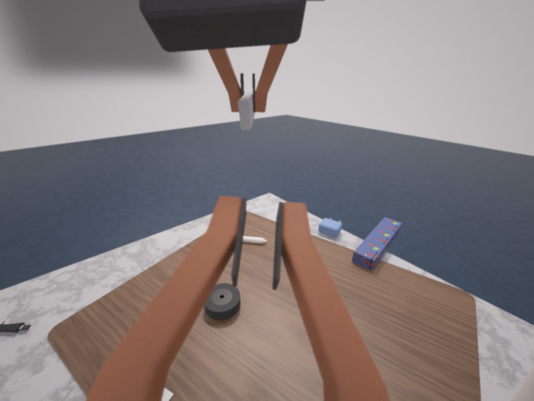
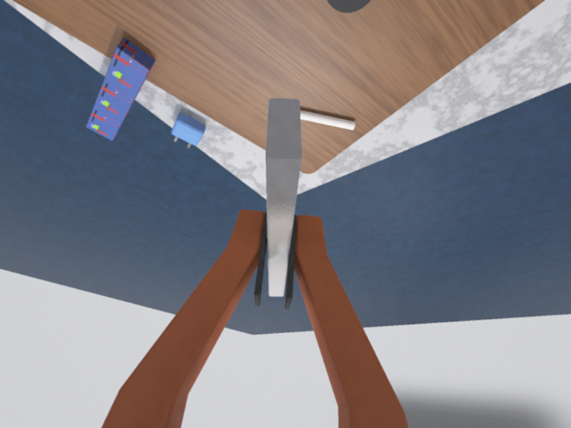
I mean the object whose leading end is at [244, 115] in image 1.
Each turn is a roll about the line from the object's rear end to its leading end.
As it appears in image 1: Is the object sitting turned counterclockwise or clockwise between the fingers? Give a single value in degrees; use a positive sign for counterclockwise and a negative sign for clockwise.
4
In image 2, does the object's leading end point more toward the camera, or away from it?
toward
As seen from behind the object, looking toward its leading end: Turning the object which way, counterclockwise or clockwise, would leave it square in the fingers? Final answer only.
counterclockwise
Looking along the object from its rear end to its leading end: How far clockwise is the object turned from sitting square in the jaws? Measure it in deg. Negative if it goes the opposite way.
4
